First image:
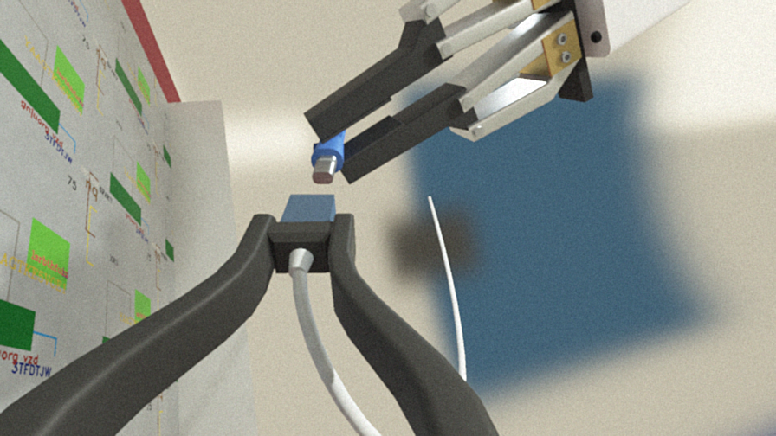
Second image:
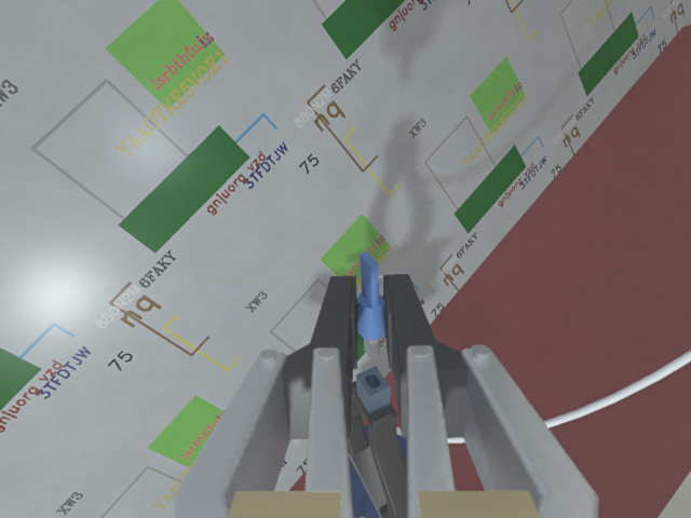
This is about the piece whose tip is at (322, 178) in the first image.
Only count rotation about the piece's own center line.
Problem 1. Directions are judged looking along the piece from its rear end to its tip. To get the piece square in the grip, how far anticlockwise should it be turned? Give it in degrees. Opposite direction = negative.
-28

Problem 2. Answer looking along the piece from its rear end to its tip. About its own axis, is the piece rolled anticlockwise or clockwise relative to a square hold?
Anticlockwise

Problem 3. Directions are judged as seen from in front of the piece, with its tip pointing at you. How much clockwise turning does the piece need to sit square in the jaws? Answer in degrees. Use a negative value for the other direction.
-28
